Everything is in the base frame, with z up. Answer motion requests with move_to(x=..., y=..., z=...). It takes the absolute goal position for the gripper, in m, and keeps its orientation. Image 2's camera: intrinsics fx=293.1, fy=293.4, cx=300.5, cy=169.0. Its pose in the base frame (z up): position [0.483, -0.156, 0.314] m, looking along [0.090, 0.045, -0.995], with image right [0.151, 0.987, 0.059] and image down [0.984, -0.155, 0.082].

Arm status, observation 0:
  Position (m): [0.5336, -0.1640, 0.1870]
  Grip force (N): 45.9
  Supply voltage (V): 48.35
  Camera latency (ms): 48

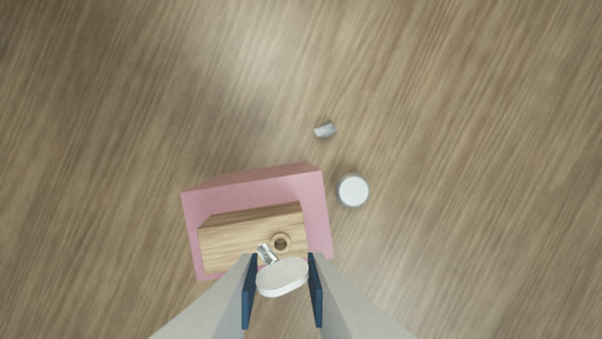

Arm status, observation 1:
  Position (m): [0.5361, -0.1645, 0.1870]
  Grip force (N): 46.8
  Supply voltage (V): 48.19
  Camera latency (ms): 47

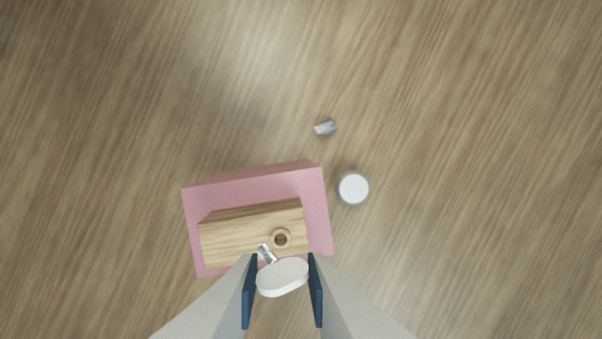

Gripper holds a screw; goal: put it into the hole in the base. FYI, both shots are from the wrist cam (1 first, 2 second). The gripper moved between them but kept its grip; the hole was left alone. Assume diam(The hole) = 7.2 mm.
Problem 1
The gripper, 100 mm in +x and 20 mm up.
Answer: move_to(x=0.6361, y=-0.1645, z=0.2070)

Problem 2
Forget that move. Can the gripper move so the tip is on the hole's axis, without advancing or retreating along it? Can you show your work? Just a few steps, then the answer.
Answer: Now at [0.5361, -0.1645, 0.1870]
Move by [0.0014, 0.0088, 0.0000]
x: 0.5361 + 0.0014 = 0.5375
y: -0.1645 + 0.0088 = -0.1557
z: 0.1870 + 0.0000 = 0.1870
=> move_to(x=0.5375, y=-0.1557, z=0.1870)

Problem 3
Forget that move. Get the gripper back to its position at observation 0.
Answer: move_to(x=0.5336, y=-0.1640, z=0.1870)
